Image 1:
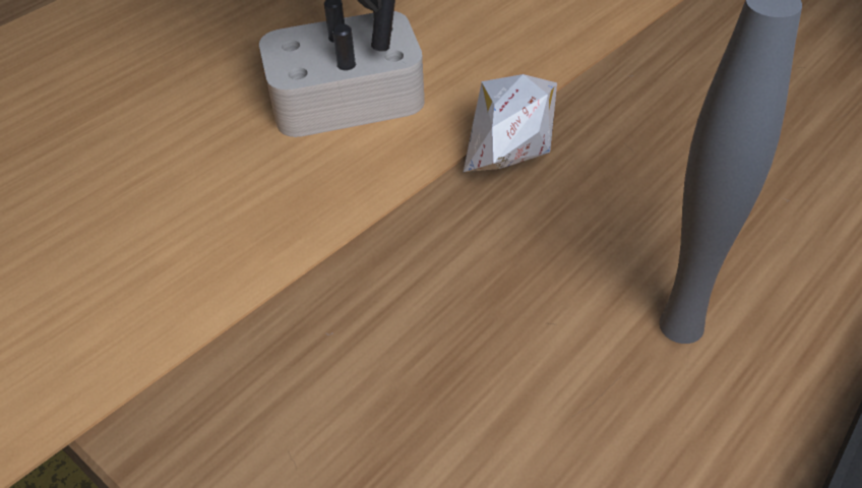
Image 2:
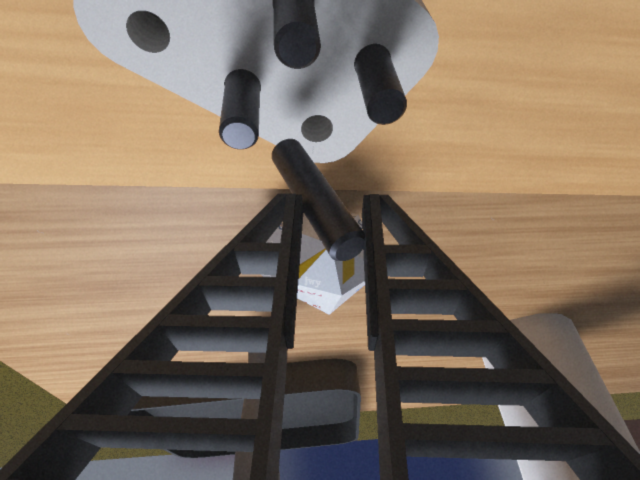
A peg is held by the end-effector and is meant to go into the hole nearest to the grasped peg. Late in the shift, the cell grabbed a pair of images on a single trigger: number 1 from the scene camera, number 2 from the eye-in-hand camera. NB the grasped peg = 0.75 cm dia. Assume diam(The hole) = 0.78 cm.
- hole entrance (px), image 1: [394, 55]
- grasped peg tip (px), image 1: [380, 48]
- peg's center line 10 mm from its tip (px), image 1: [382, 24]
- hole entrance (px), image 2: [317, 129]
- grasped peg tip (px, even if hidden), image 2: [285, 151]
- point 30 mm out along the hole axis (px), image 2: [328, 222]
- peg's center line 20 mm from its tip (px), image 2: [322, 206]
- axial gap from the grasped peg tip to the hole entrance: 7.9 mm
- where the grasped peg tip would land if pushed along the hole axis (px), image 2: [284, 130]
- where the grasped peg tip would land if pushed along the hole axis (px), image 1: [381, 65]
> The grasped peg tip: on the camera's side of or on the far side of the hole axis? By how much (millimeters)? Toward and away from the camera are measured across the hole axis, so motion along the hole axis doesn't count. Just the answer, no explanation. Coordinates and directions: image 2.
camera's side, 0.3 mm
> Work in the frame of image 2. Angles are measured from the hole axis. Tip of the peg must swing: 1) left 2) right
2
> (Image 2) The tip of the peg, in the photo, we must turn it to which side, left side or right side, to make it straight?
right
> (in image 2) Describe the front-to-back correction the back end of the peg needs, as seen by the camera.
Leaning away from the camera
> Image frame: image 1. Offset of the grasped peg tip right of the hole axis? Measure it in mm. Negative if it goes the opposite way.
-5.4
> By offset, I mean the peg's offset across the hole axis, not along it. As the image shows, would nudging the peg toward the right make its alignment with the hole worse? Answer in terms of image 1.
No
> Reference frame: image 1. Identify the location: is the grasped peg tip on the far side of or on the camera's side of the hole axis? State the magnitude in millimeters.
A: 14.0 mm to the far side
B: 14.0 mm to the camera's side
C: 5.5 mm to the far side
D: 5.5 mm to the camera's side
D
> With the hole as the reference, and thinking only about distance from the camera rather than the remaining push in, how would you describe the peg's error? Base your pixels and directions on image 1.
Closer to the camera than the target
